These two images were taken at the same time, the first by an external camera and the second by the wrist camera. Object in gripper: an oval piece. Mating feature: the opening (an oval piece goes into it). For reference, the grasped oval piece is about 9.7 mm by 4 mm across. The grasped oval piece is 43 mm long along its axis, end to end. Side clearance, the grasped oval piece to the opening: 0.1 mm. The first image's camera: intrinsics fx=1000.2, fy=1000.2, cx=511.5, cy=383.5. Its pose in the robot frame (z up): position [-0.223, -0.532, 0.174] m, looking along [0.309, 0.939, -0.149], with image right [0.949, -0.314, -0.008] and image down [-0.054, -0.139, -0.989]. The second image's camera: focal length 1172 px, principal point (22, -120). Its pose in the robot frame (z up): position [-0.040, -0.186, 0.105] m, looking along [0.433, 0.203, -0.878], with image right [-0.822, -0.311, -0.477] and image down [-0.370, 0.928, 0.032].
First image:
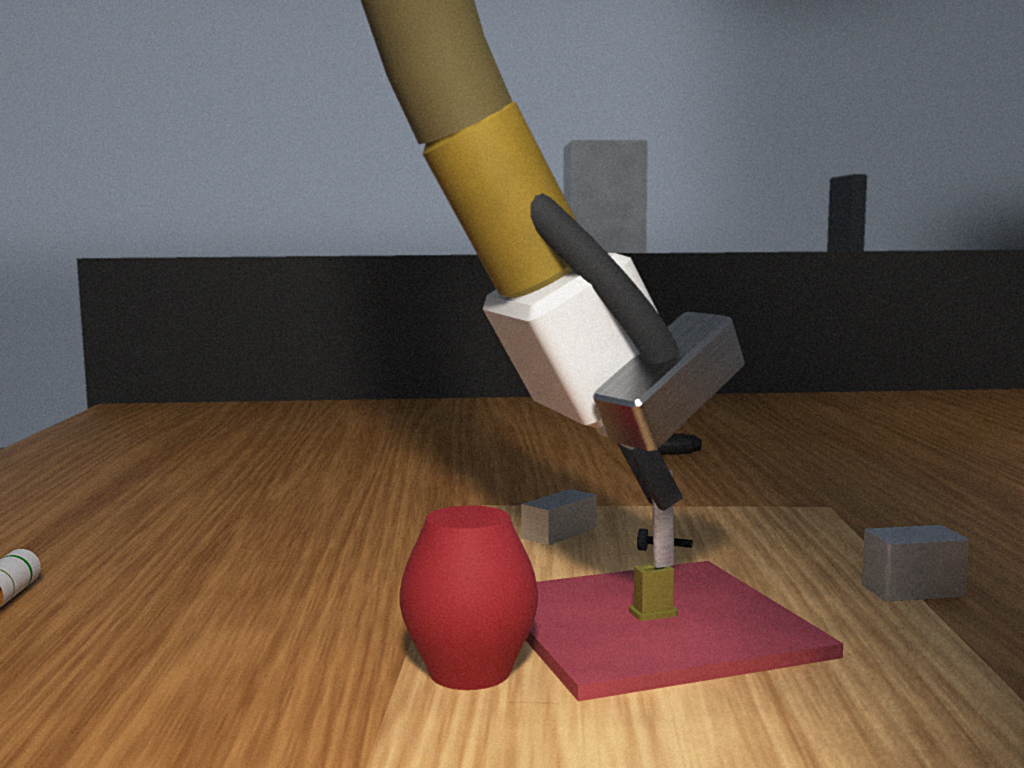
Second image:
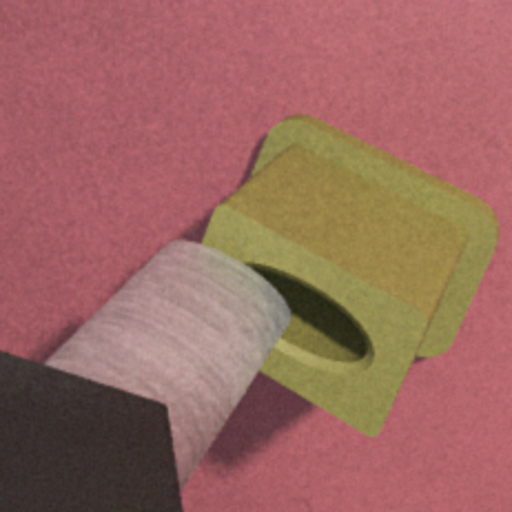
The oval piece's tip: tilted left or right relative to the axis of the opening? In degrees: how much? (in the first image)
right, 2°
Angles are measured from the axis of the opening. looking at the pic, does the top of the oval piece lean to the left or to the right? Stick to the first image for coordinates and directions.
left
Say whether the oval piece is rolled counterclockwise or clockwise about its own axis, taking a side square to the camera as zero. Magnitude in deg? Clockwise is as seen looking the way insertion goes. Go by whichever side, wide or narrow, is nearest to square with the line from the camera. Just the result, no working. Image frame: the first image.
counterclockwise, 25°
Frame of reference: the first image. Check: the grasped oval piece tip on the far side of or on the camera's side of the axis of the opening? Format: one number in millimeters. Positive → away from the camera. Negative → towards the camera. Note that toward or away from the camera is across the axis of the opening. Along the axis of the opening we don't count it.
+2.4
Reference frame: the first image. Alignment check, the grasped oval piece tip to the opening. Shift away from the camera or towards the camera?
towards
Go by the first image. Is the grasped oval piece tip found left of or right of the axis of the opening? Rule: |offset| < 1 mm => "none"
right
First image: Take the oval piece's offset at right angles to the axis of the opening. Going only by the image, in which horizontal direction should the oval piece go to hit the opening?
Leftward
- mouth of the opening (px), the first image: (654, 567)
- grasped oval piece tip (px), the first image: (664, 565)
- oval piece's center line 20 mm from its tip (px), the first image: (663, 522)
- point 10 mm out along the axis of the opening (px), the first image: (654, 546)
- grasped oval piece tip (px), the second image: (226, 282)
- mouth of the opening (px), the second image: (294, 317)
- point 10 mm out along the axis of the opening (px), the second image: (249, 376)
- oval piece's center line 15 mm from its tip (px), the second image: (148, 377)
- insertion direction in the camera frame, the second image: [0.48, -0.03, 0.88]
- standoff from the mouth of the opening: 0.3 mm
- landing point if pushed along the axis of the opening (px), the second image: (227, 281)
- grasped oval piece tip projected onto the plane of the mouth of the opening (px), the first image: (664, 566)
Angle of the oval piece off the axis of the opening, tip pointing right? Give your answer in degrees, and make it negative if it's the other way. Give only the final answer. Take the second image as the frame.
-1
